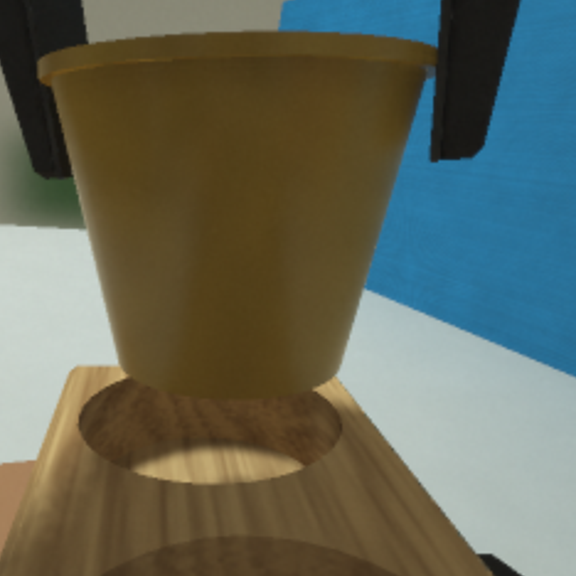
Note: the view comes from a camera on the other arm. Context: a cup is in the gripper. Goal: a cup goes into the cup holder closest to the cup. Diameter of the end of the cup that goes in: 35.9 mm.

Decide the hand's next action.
It's lined up and straight, so slide it straight in.
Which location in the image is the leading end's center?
[227, 354]
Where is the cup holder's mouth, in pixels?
[208, 412]
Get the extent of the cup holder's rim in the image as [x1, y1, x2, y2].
[78, 366, 341, 483]
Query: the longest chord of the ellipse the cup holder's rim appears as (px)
263
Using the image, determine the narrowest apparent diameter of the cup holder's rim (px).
117
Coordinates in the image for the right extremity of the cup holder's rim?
[339, 415]
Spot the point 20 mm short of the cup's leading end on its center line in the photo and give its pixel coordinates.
[230, 230]
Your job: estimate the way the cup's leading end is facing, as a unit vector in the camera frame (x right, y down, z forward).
[0.01, 0.94, 0.34]
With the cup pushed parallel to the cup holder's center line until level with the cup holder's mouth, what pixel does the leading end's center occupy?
[226, 418]
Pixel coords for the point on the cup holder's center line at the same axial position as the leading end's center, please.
[209, 349]
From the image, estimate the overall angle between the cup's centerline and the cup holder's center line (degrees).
0
